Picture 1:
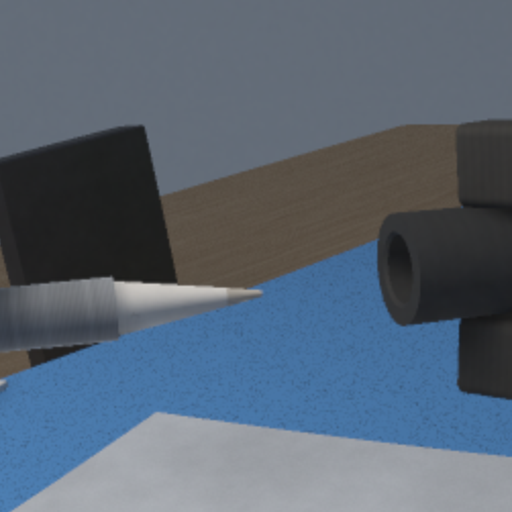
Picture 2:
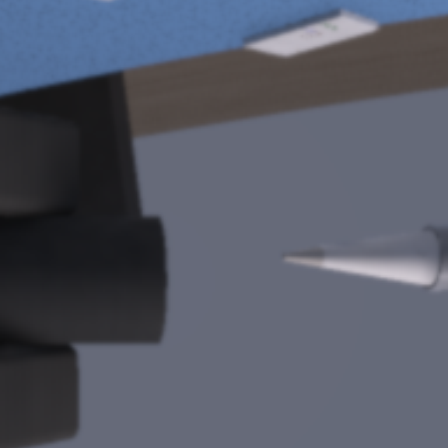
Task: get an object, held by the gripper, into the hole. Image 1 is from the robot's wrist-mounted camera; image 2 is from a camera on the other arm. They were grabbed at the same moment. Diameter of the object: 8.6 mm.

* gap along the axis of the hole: 17.1 mm
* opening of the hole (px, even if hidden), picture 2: (157, 279)
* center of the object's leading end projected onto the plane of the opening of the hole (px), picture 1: (377, 280)
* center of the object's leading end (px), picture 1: (261, 293)
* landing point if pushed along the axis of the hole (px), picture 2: (149, 255)
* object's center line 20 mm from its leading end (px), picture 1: (116, 308)
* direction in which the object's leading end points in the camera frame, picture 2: [-0.99, 0.00, -0.12]
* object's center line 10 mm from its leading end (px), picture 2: (357, 257)
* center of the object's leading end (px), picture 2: (283, 256)
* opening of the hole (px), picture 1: (397, 269)

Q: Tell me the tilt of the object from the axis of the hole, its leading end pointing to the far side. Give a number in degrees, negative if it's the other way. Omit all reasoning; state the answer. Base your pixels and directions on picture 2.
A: 0

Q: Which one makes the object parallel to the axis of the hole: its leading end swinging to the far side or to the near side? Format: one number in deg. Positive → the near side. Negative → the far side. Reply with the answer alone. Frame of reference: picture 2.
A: 0
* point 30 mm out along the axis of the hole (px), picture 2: (399, 279)

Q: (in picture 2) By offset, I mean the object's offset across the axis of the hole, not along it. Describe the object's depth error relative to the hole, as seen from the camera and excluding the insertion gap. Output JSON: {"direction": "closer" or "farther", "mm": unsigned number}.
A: {"direction": "farther", "mm": 7.3}

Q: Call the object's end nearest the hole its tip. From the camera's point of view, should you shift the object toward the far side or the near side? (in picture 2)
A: The near side
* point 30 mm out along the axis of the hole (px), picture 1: (175, 293)
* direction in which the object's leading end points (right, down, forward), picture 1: [0.99, -0.10, -0.03]

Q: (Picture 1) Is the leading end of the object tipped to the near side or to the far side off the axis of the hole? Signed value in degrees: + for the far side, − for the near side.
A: 0
